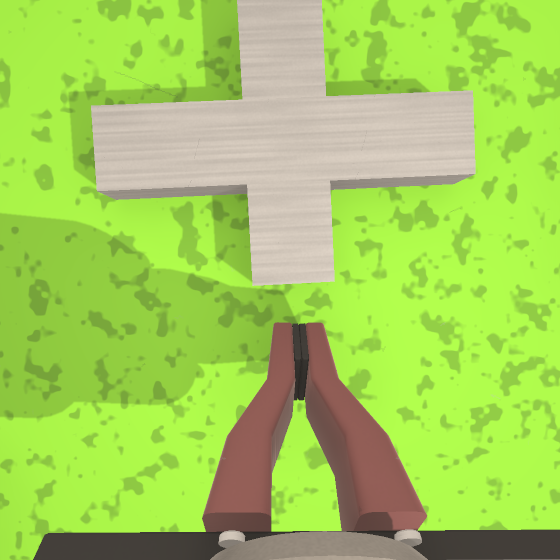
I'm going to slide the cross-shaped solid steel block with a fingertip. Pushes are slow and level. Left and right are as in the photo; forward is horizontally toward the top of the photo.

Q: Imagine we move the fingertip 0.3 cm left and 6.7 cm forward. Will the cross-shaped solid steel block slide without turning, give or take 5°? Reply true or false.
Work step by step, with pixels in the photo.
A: The push goes from (297, 344) to (289, 168).
In the photo, it goes mostly up.
The center of mass is at (285, 147).
The push's line passes through the center of mass.
Pushing up, through the center of mass, slides it with almost no turn.
Answer: true

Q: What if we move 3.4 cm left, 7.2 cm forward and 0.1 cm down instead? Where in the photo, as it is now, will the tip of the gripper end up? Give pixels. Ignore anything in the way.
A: (206, 155)

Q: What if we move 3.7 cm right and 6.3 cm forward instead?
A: (396, 178)

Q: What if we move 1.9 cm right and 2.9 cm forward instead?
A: (345, 268)
